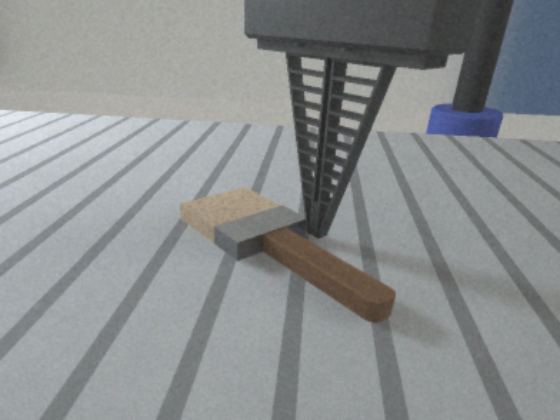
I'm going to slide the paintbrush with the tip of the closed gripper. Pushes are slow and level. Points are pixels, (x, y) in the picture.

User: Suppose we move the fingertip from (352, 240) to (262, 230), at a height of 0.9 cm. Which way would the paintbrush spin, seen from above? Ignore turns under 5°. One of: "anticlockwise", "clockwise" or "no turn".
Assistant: no turn
